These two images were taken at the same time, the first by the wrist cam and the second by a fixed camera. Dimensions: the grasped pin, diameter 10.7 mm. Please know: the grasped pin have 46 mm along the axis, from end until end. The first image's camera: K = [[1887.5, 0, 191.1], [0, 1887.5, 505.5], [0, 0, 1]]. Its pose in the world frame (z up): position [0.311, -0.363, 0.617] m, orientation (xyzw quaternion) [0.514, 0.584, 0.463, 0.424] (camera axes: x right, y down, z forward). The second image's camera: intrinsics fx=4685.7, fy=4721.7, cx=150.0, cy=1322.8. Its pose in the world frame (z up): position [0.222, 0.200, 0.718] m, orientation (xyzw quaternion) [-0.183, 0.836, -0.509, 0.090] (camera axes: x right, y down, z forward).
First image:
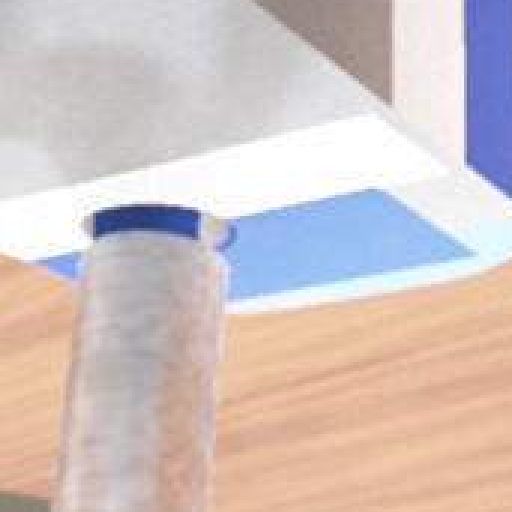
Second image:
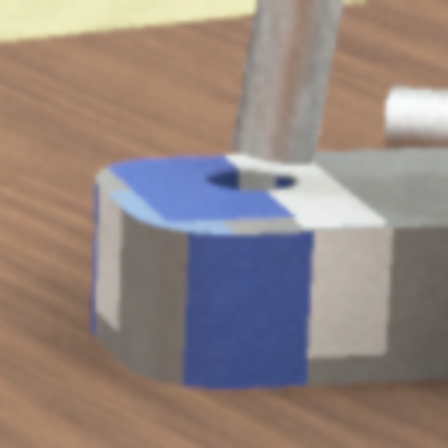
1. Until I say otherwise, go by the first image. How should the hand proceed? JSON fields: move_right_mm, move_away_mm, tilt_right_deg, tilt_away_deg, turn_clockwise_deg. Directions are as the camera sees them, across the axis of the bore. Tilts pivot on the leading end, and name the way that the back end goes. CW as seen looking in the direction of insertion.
{"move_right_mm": 0.0, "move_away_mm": 2.5, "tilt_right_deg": 4, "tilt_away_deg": 7, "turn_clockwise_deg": 0}
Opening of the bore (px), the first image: (155, 232)
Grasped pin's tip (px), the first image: (154, 265)
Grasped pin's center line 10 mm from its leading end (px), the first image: (141, 394)
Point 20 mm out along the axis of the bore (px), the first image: (148, 498)
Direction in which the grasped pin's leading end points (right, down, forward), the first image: [0.09, -0.94, 0.32]
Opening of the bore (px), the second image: (252, 179)
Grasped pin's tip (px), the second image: (272, 154)
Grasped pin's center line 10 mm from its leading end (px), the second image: (286, 74)
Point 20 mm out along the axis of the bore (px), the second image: (259, 18)
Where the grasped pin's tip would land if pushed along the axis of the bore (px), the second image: (270, 181)
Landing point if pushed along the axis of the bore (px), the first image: (155, 220)
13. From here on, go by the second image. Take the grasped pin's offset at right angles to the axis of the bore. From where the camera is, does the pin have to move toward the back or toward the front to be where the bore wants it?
back
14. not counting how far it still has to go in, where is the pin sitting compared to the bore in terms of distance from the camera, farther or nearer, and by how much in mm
nearer, 0.7 mm
